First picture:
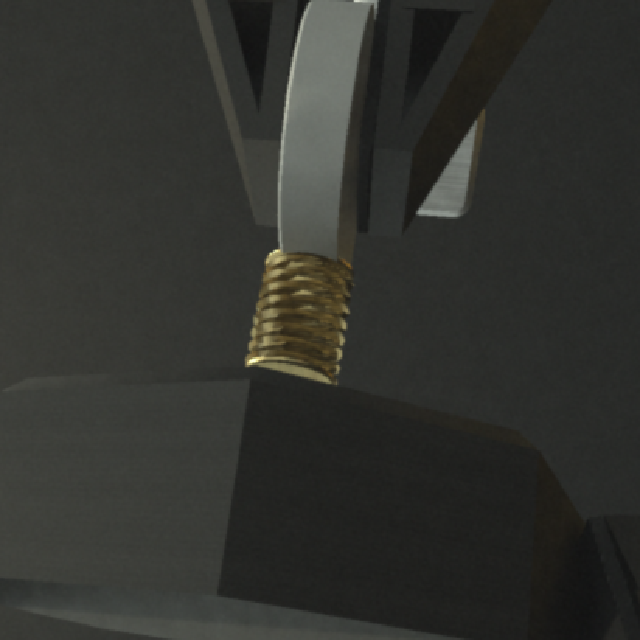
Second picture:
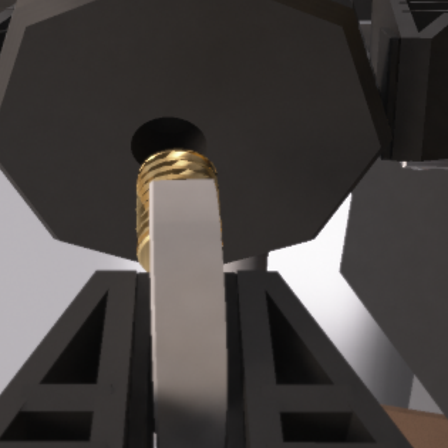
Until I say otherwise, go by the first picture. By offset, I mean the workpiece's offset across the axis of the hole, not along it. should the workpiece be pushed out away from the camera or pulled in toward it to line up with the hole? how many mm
pulled in toward the camera, 4.5 mm
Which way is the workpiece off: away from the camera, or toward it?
away
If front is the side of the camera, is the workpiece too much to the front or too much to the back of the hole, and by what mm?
Too much to the back, 4.5 mm.
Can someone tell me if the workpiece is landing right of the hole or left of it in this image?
It's landing right of it.
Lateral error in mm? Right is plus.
1.7 mm
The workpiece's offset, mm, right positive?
1.7 mm
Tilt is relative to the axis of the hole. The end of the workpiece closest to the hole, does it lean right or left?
It leans left.
